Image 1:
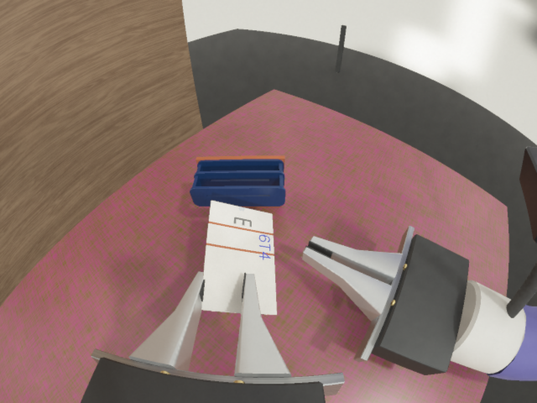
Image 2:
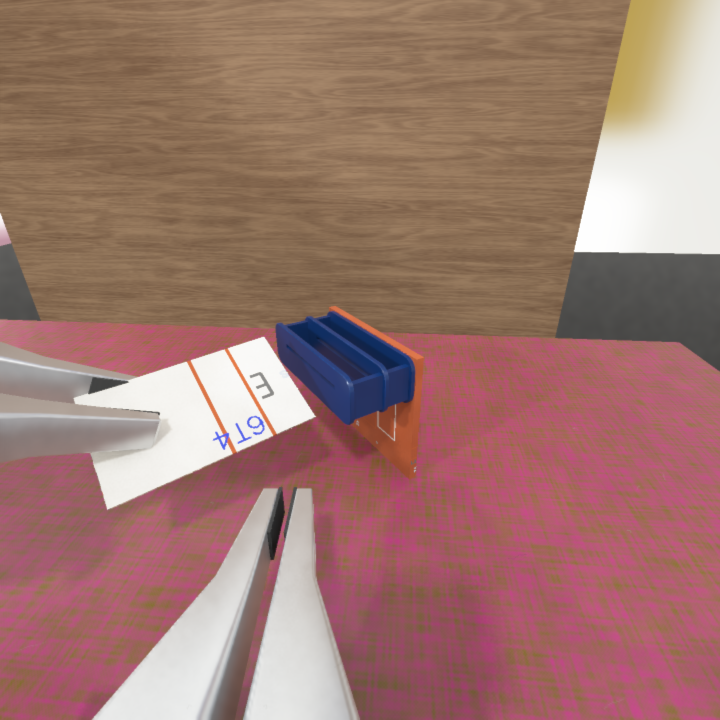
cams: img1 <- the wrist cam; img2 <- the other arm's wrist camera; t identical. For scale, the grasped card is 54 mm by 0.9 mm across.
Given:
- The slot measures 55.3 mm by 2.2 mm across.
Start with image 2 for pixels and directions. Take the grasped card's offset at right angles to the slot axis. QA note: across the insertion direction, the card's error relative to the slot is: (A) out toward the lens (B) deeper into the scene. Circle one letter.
A
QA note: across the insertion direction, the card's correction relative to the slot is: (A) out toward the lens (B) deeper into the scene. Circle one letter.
B
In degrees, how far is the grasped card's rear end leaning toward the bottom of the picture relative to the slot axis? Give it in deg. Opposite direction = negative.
4
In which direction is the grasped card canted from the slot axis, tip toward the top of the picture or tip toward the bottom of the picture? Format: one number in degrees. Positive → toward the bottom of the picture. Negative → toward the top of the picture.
-4
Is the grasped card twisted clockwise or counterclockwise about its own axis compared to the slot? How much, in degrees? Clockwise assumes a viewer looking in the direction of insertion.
Clockwise, 25 deg
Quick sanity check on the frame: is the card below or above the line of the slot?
Below
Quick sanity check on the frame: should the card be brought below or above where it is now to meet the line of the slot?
Above
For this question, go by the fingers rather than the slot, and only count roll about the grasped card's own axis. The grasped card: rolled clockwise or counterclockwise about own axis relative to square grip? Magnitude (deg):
Clockwise, 25 deg
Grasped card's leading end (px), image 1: (242, 207)
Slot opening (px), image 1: (237, 195)
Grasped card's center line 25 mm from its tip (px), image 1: (241, 234)
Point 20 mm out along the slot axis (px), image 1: (235, 214)
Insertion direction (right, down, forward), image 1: [0.00, -0.78, 0.63]
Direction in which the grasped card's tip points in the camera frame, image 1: [-0.03, -0.82, 0.57]
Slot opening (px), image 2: (308, 364)
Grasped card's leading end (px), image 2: (288, 374)
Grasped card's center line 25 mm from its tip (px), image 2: (239, 393)
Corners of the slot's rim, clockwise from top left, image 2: (286, 343), (334, 385), (334, 389), (286, 347)
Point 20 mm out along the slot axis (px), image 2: (271, 375)
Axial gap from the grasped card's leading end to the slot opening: 13.3 mm
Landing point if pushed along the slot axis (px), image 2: (312, 367)
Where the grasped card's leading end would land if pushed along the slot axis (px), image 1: (243, 195)
